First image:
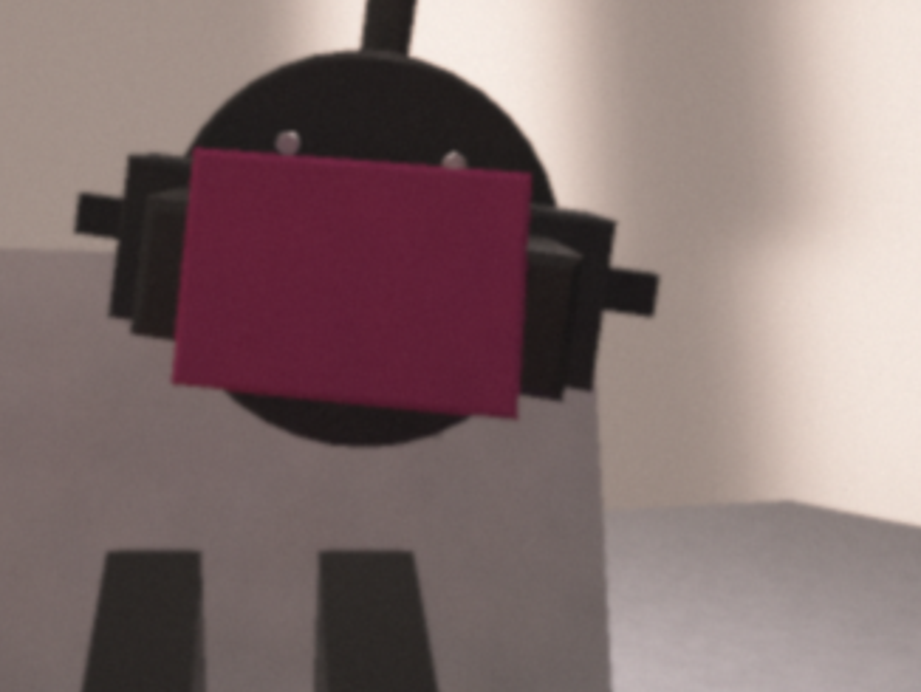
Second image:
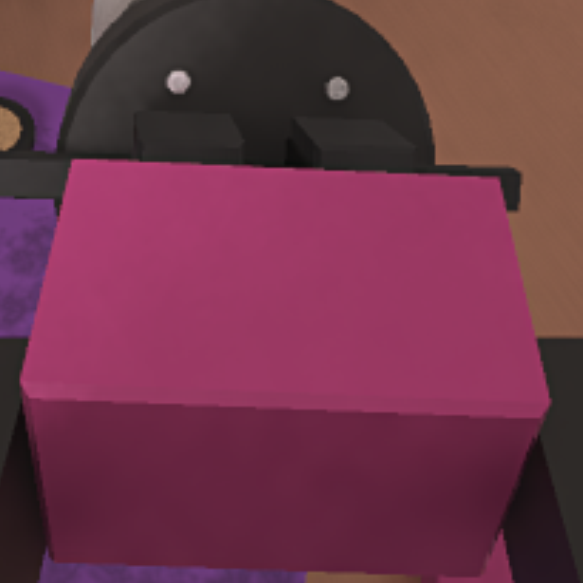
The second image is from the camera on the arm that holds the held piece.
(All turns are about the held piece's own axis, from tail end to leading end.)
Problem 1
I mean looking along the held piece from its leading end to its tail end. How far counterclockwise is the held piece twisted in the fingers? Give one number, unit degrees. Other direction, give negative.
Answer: 3
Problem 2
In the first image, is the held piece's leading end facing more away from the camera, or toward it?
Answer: Toward
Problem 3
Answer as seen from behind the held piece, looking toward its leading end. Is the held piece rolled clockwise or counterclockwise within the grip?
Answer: Clockwise
